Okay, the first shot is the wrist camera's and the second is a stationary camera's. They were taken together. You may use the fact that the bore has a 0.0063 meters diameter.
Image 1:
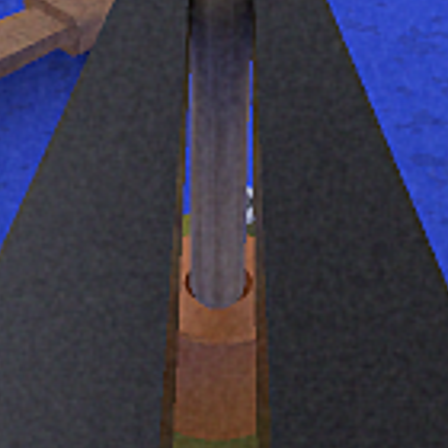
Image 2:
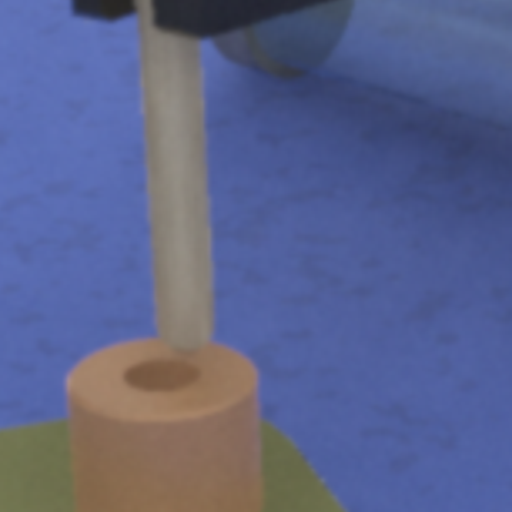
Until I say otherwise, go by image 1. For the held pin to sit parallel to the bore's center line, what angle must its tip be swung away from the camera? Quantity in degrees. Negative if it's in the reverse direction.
0
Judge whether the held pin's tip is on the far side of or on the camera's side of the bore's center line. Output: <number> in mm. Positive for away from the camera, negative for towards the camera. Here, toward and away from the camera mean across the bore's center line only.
-3.7
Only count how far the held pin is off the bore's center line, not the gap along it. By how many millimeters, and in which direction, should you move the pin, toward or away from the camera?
3.7 mm away from the camera
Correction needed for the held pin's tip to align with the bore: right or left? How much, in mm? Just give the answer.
0.1 mm right
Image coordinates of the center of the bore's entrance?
[218, 282]
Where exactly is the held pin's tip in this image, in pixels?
[217, 302]
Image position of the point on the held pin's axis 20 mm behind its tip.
[219, 118]
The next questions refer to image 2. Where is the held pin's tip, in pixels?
[187, 349]
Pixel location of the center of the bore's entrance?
[161, 375]
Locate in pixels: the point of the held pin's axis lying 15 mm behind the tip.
[177, 180]
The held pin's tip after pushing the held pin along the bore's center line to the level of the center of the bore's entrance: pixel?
[187, 358]
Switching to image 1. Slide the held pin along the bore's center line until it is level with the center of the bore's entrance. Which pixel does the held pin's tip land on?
[217, 309]
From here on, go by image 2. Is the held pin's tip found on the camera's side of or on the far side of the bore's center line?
far side
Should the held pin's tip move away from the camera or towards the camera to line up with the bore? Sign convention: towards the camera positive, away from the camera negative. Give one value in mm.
3.0
